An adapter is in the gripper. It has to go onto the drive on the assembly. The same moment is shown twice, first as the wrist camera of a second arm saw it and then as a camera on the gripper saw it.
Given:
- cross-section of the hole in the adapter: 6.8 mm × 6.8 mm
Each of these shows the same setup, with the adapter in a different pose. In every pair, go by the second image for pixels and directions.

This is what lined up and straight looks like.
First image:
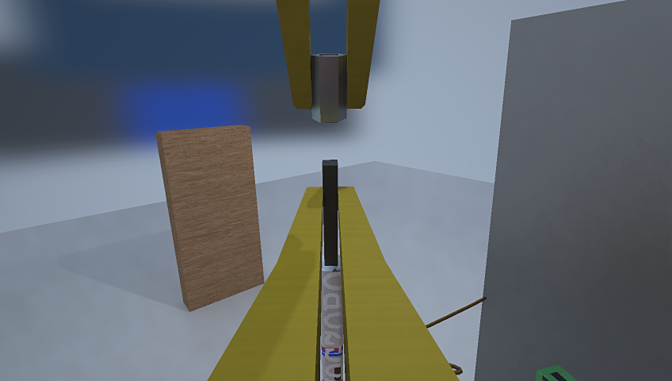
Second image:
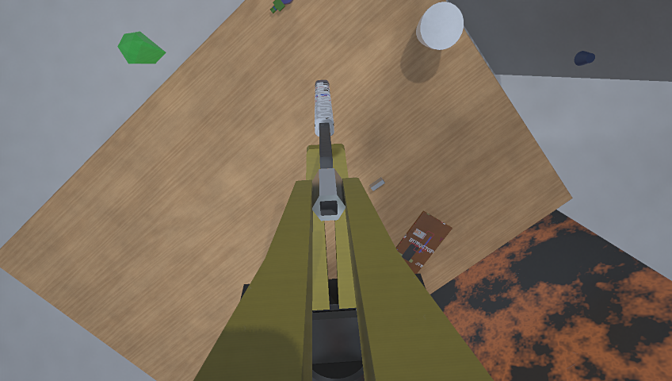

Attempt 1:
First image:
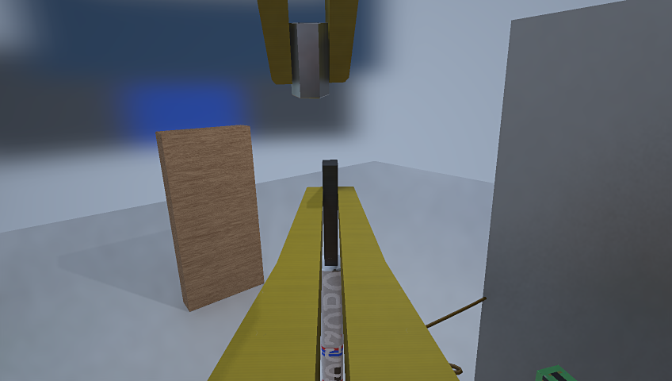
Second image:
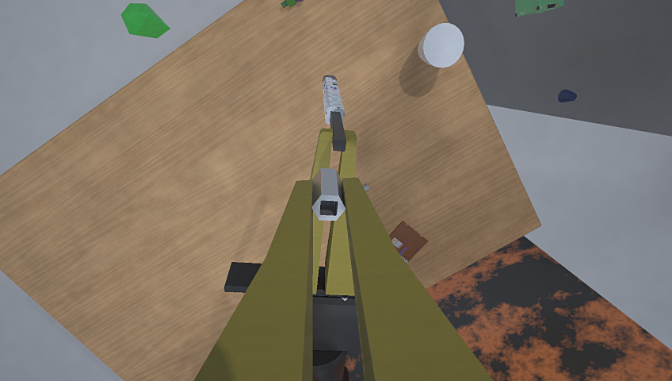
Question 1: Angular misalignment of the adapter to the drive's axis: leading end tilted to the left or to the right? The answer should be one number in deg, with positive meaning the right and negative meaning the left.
0
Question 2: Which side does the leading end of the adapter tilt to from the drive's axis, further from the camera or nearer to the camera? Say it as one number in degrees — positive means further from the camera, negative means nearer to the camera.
-1
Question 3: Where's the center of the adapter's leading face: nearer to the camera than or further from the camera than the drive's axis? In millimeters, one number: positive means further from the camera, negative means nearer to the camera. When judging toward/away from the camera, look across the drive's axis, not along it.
4
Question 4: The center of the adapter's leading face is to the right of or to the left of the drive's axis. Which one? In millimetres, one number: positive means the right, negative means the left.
-8
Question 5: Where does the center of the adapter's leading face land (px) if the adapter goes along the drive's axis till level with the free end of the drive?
[325, 155]
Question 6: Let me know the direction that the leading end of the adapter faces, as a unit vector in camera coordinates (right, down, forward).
[-0.05, -0.50, 0.87]

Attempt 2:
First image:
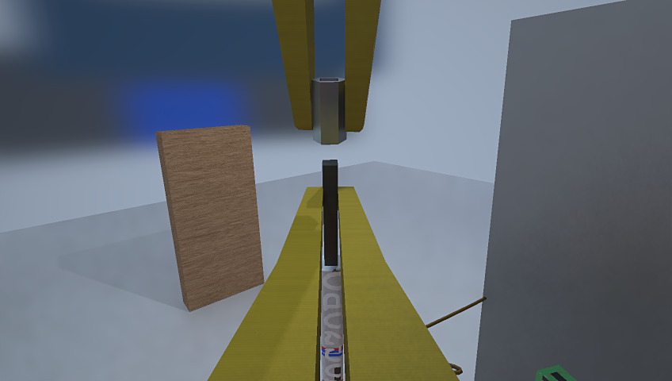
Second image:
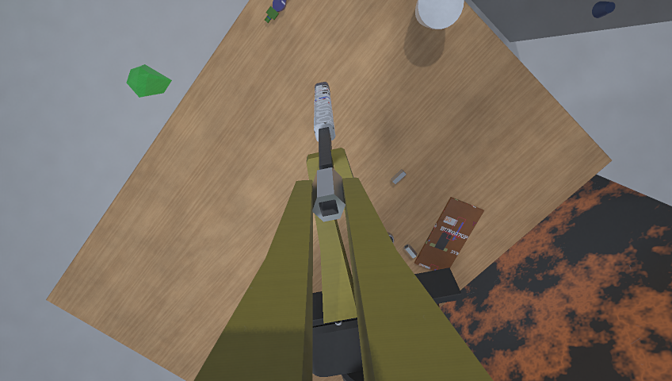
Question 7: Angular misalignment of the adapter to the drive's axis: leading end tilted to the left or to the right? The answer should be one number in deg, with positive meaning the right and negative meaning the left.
0
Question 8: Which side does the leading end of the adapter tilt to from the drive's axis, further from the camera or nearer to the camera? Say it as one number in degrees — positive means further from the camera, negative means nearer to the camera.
0
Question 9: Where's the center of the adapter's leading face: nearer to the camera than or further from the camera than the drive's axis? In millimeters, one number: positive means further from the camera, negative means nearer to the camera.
0
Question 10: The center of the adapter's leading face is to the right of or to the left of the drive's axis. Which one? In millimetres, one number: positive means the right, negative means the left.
0
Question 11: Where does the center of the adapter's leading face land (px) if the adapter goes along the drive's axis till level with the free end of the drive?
[326, 170]
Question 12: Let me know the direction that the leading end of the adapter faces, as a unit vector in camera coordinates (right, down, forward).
[-0.05, -0.50, 0.87]

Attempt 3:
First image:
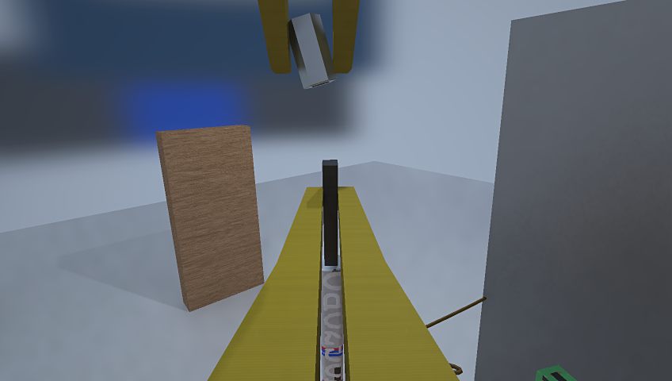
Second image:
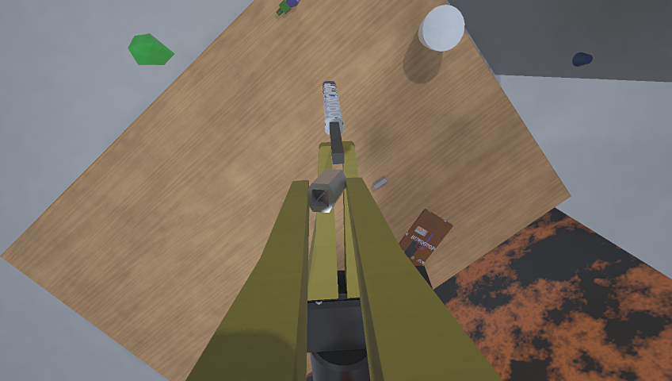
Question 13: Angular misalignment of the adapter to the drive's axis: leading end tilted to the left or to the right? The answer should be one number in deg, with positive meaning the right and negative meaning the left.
15
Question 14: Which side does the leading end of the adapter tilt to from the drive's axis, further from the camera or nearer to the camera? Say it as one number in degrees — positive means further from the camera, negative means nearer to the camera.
14
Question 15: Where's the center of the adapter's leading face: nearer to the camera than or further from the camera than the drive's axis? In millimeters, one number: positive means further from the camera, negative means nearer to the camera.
-3
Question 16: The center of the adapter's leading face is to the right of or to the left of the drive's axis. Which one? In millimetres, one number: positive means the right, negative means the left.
-3
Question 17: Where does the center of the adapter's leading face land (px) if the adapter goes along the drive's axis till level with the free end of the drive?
[332, 153]
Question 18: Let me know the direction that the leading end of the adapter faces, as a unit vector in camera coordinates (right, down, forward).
[0.23, -0.29, 0.93]
